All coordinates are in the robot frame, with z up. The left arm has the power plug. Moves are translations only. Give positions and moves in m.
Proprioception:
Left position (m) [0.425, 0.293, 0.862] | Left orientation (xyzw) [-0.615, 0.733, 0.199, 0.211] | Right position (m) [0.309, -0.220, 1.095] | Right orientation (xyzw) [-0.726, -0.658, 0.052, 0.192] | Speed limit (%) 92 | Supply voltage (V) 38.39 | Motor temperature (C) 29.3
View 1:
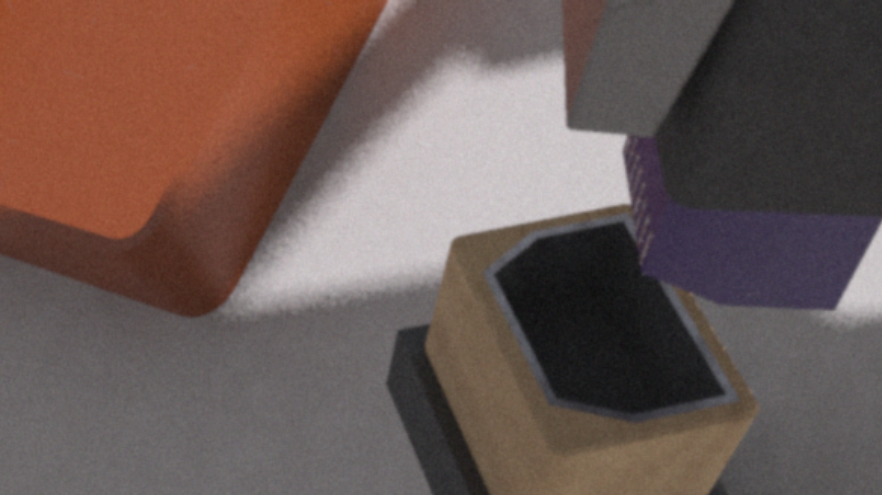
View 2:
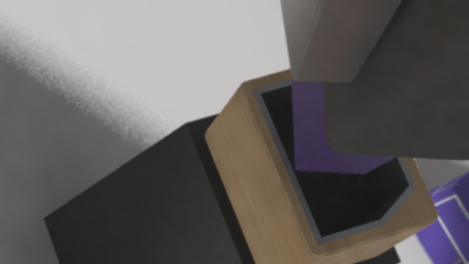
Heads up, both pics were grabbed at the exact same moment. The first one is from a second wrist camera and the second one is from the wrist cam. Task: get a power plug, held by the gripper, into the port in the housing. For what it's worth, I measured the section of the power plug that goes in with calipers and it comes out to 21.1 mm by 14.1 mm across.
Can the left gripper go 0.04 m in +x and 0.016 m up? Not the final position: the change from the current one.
[0.040, 0.000, 0.016]
